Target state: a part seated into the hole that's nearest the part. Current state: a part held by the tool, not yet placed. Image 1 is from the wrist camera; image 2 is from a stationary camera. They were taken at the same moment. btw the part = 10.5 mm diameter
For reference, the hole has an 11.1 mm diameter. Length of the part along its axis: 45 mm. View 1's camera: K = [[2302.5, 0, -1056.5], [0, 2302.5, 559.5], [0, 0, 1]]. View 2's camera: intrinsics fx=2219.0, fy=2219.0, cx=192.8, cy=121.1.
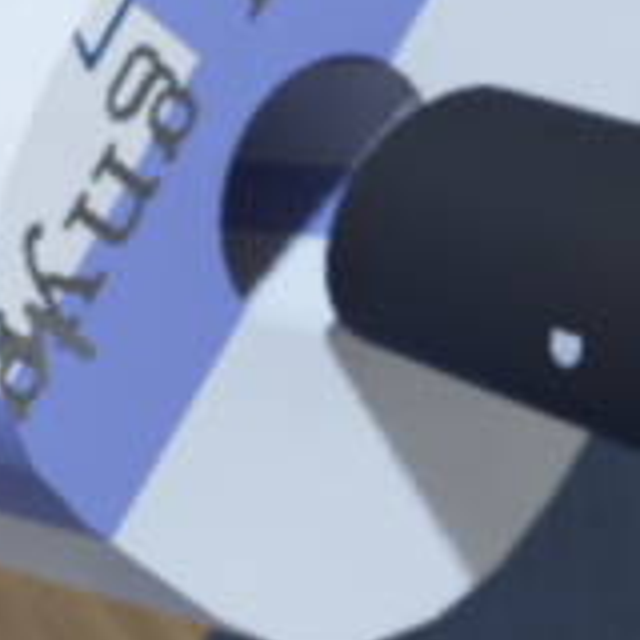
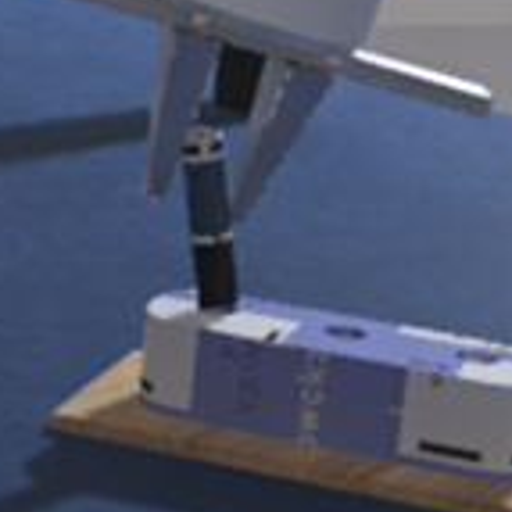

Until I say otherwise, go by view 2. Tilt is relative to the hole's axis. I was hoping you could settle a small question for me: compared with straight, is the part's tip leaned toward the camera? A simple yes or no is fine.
No

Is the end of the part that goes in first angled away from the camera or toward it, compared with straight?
away

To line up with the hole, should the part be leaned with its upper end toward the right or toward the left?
Its upper end should be leaned toward the right.

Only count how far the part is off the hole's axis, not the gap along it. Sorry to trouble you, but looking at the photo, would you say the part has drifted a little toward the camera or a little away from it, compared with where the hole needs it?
toward

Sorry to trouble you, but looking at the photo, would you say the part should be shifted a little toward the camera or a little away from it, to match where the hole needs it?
away

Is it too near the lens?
Yes
